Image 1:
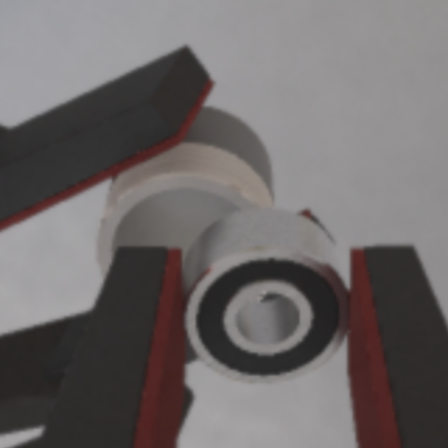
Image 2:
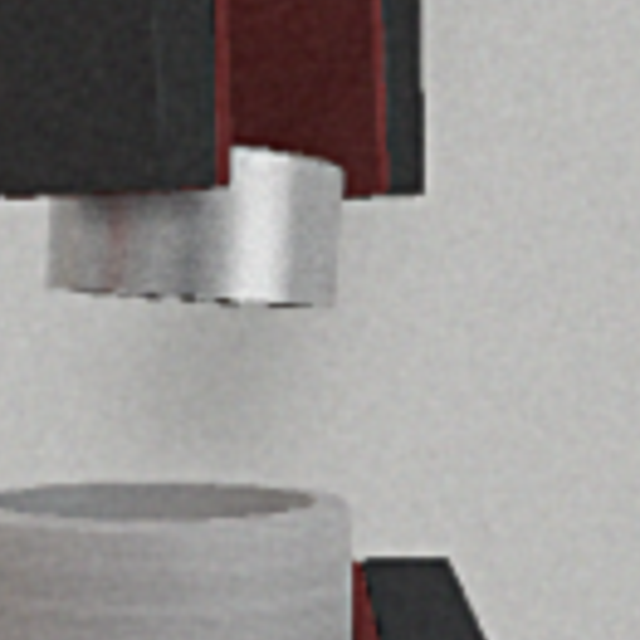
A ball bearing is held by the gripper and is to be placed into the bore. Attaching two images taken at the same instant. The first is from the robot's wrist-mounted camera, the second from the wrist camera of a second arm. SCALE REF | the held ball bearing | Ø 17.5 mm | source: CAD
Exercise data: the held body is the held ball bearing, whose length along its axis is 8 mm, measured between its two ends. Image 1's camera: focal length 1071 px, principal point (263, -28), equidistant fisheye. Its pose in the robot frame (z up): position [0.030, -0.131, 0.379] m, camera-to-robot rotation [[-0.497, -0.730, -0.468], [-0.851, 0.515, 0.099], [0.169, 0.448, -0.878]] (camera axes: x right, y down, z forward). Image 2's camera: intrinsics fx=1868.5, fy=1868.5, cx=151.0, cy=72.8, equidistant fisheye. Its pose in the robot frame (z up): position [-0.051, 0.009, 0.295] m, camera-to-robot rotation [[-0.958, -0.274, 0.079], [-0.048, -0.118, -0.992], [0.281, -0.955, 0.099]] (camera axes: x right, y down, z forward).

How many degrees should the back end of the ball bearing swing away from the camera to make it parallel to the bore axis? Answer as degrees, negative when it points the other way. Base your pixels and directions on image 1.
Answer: -2.3

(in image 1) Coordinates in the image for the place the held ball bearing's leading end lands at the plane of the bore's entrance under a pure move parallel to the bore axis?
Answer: (259, 232)

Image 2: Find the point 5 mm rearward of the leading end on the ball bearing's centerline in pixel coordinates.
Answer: (195, 216)

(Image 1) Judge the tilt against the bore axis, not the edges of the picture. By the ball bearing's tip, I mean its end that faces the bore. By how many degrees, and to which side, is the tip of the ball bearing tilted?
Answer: 3.5° to the left

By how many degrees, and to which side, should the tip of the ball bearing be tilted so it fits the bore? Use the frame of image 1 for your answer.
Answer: 3.5° to the right

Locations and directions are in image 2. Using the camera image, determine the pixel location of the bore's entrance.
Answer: (151, 500)

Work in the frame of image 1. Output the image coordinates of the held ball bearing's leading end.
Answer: (261, 276)

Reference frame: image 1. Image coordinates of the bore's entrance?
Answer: (186, 256)

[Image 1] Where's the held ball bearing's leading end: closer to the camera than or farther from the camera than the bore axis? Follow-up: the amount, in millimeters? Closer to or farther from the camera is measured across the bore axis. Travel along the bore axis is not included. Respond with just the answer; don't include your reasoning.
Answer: Closer, 4 mm

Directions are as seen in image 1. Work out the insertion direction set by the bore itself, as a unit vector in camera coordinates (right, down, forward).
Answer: [-0.02, -0.22, 0.97]

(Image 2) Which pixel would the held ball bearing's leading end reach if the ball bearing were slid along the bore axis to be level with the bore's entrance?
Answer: (189, 483)

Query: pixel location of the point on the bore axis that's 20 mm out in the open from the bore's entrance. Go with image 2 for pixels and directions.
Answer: (151, 137)

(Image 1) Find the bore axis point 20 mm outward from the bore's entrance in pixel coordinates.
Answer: (178, 345)

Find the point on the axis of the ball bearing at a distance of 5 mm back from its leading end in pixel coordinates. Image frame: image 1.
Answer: (265, 301)

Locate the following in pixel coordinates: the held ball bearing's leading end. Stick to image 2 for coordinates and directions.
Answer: (189, 299)

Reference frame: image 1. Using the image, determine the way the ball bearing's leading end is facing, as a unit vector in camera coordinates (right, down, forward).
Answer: [-0.08, -0.26, 0.96]
